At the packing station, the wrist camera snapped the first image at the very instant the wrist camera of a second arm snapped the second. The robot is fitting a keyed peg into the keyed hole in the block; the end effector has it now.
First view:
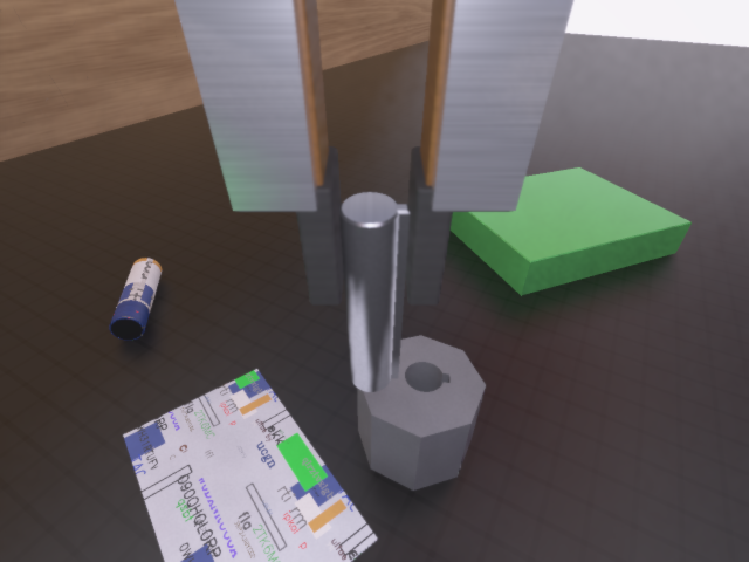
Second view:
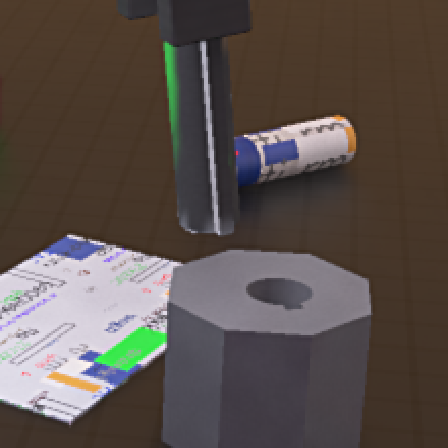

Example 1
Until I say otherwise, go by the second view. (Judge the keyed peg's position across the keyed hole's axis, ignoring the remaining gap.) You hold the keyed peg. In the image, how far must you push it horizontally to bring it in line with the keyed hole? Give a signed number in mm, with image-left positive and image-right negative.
-15 mm
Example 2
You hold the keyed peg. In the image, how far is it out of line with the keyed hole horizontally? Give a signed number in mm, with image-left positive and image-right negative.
+15 mm
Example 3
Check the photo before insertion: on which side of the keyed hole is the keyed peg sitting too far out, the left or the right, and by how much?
The left, 15 mm
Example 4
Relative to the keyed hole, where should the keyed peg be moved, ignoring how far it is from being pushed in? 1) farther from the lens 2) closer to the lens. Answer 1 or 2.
2
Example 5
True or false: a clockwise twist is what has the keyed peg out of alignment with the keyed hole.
False
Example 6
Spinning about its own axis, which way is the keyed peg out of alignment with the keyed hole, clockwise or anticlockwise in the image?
It's out anticlockwise.
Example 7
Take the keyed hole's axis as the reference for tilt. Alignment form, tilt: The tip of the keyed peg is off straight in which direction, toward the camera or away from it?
The tip is off straight by 2° away from the camera.
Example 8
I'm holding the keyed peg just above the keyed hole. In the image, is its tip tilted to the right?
Yes
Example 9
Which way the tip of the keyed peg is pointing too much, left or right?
It points too much to the right.
